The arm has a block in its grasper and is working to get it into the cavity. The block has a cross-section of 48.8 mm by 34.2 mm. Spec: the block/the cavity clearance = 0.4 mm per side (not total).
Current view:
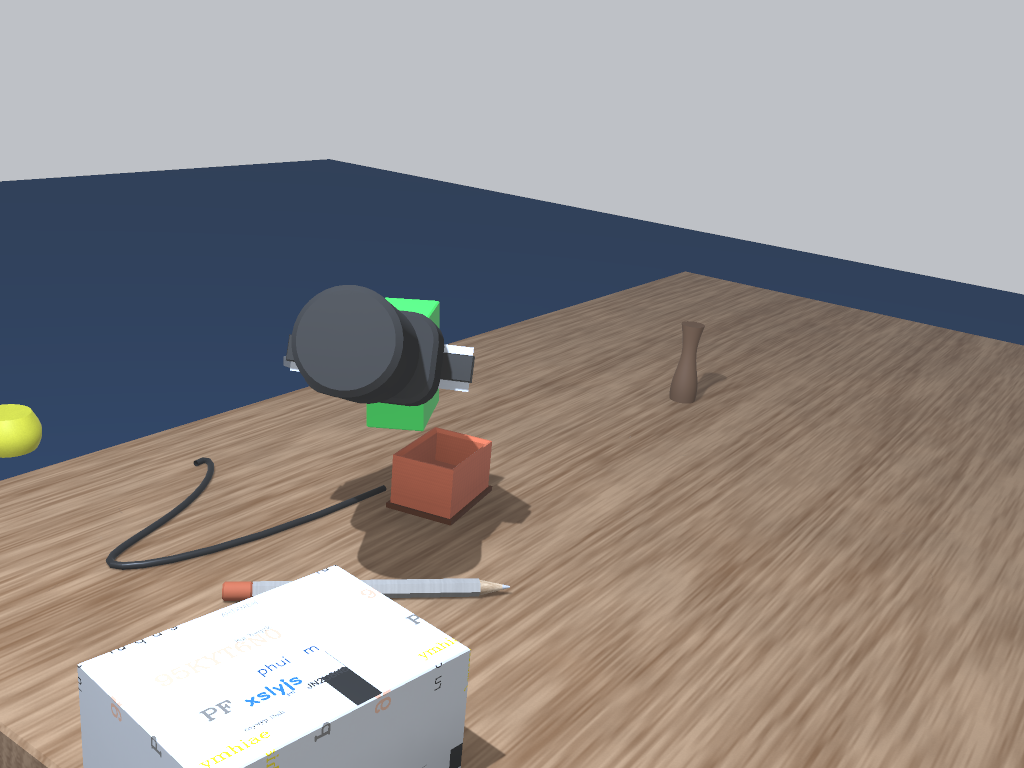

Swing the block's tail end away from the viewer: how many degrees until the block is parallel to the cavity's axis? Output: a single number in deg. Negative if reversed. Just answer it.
1.3
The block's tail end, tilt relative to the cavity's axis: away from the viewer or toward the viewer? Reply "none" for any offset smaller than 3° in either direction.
none
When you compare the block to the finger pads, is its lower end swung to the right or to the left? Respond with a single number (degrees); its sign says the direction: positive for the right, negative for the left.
2.9
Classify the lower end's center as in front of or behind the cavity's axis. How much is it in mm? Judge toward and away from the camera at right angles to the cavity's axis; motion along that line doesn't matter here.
10.3 mm in front
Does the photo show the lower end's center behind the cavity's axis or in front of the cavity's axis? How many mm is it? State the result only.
10.3 mm in front
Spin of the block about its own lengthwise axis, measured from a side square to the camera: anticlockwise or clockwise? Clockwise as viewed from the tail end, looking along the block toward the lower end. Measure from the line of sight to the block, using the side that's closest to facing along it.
Clockwise
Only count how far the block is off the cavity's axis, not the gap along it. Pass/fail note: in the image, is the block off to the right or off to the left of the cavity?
Off to the left
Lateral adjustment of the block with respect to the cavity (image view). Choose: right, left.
Right
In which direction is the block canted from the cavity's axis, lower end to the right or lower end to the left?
Right
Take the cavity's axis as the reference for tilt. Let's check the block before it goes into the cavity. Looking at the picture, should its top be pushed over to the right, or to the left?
Right
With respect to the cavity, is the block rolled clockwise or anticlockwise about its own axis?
Anticlockwise
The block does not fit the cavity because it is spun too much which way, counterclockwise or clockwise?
counterclockwise
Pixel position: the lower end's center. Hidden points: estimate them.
(403, 414)
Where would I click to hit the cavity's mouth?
(443, 447)
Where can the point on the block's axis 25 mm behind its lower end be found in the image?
(403, 376)
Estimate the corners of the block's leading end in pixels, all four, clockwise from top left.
(386, 398), (437, 402), (422, 431), (368, 427)
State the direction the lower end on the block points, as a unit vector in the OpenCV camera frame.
[-0.03, 0.94, 0.35]
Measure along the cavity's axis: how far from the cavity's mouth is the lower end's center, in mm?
24.8 mm
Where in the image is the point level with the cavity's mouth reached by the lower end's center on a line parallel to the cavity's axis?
(401, 451)
